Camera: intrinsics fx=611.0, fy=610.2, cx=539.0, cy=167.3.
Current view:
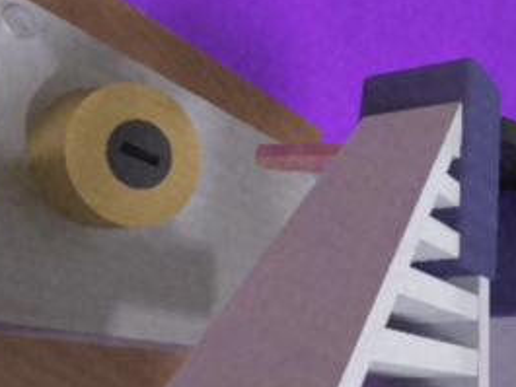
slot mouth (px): (140, 154)
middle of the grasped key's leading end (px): (263, 159)
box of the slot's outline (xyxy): [119, 140, 160, 167]
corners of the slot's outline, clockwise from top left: (122, 140), (160, 156), (157, 167), (119, 151)
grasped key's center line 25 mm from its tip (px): (374, 158)
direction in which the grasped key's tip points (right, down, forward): [-0.91, 0.01, 0.42]
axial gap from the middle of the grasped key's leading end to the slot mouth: 35.4 mm
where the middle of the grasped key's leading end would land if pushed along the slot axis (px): (118, 173)
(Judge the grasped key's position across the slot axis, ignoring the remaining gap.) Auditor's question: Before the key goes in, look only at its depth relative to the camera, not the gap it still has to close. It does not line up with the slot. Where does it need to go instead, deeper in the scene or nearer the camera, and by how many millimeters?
Deeper in the scene, 5.3 mm
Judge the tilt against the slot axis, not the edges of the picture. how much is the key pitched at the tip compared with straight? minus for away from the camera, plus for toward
-6.7°
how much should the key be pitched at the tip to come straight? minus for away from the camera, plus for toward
+6.7°
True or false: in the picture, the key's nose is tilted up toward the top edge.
True
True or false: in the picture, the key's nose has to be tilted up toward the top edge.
False
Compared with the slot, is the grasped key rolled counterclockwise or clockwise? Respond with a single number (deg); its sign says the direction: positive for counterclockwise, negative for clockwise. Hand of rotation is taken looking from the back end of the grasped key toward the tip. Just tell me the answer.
-0.2
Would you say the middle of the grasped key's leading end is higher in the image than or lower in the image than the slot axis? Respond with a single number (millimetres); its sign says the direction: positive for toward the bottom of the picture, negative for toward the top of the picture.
+3.3
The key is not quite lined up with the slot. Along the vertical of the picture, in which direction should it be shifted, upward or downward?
Upward
